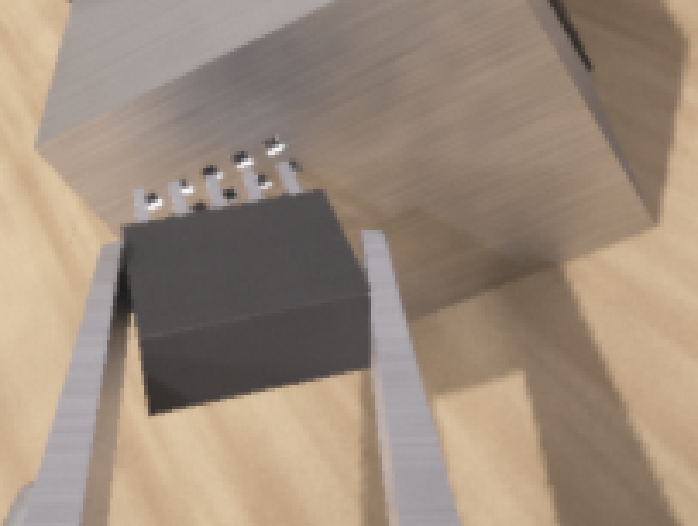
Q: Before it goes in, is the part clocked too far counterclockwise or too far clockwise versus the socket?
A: clockwise

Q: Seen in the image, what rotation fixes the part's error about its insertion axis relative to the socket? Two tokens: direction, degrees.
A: anticlockwise 28

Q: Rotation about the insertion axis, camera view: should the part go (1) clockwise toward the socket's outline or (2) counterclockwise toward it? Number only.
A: 2

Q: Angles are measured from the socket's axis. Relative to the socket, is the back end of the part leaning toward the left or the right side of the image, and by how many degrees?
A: Toward the right side, 11 degrees

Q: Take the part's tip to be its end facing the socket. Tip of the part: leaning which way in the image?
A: Left

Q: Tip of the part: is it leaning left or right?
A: Left.

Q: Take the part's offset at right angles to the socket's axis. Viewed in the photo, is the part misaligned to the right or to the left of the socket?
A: Left

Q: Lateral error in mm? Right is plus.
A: -0.9 mm

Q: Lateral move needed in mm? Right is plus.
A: 0.9 mm

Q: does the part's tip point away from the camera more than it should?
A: yes

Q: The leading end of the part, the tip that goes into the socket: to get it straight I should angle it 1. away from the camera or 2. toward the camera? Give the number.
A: 2

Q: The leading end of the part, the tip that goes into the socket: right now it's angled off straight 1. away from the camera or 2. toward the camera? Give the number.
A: 1

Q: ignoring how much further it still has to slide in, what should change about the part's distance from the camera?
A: make it farther

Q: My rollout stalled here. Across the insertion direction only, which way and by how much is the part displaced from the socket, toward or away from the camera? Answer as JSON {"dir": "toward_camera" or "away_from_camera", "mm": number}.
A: {"dir": "toward_camera", "mm": 1.7}
